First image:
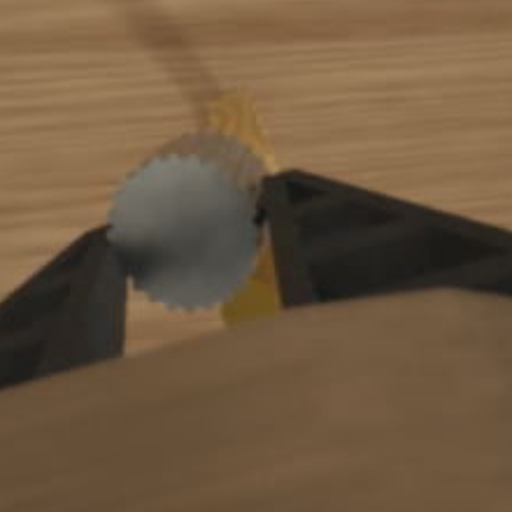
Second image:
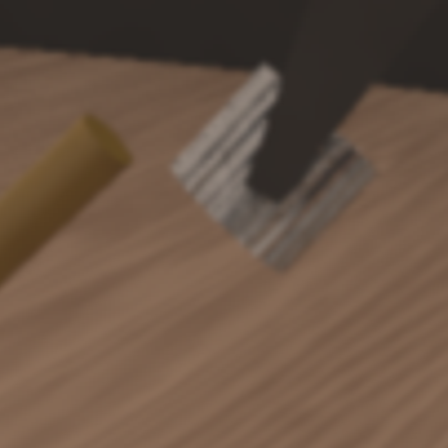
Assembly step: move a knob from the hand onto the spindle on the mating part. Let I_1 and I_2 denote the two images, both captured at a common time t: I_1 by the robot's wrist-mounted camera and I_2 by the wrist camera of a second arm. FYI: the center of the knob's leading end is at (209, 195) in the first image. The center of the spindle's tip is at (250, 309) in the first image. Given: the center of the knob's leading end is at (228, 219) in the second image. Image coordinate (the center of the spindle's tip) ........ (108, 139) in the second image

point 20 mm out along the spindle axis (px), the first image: (246, 364)
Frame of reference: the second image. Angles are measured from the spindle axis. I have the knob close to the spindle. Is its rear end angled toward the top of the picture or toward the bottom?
Top
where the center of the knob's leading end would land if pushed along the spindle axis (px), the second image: (205, 240)
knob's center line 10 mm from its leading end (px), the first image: (193, 217)
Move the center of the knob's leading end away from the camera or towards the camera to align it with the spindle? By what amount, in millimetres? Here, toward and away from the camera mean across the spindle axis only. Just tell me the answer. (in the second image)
0.9 mm towards
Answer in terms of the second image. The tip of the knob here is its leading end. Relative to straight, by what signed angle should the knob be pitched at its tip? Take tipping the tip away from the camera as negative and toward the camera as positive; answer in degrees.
-9°
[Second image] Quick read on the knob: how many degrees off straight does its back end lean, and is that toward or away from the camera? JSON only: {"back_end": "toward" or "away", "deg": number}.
{"back_end": "away", "deg": 9}
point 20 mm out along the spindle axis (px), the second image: (229, 22)
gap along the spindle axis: 3.8 mm
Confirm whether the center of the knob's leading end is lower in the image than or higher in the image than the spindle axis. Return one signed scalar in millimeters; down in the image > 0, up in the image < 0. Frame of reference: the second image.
16.5
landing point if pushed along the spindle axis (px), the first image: (211, 191)
